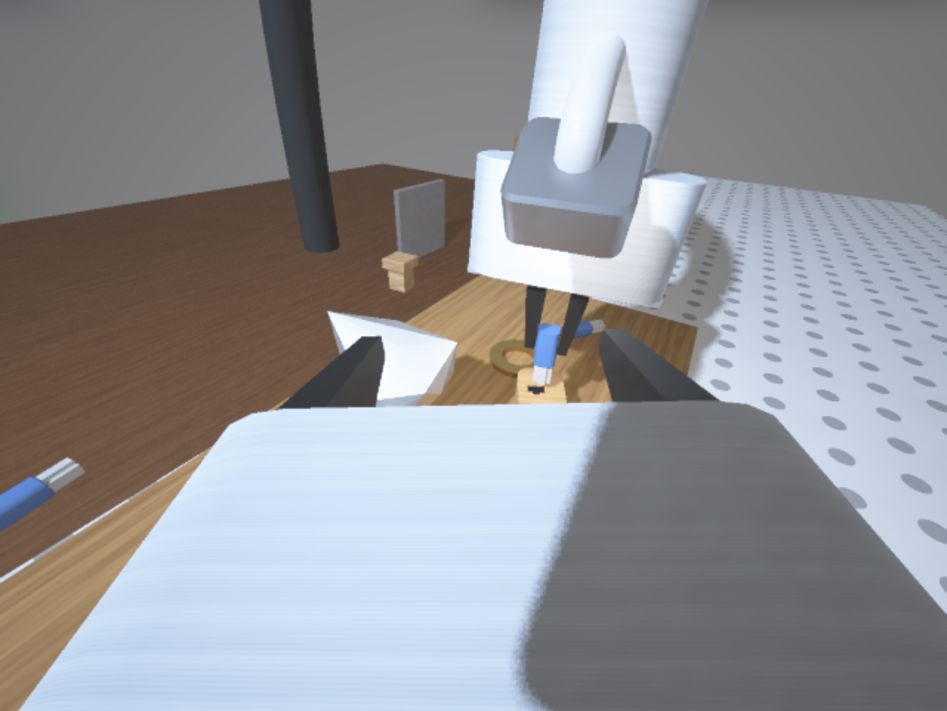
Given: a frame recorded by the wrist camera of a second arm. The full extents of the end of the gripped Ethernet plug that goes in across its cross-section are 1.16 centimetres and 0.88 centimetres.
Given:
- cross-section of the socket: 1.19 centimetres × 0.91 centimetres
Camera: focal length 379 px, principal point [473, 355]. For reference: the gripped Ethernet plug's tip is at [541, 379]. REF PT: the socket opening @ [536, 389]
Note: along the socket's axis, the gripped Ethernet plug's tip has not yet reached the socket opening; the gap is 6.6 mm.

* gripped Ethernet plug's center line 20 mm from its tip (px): [545, 356]
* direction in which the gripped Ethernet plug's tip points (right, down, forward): [0.00, 0.80, 0.60]
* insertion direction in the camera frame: [-0.05, 0.82, 0.58]
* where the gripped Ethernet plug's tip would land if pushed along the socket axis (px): [540, 386]
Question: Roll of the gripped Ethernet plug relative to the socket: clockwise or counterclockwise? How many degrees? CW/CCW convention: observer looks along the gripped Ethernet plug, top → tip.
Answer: Can't tell exactly from this view: probably between 17 degrees clockwise and 16 degrees counterclockwise. A closer look or another angle would help.
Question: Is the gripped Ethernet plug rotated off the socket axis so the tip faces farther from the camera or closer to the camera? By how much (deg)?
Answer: 2 degrees farther
